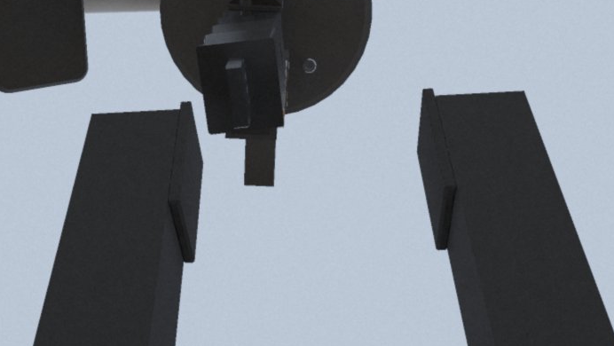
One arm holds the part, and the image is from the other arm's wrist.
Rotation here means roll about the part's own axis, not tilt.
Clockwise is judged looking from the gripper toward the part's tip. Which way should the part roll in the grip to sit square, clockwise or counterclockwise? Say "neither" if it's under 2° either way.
Counterclockwise

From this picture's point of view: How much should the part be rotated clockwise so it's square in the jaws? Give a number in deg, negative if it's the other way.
+9

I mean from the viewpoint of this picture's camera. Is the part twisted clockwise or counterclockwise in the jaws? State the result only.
Counterclockwise
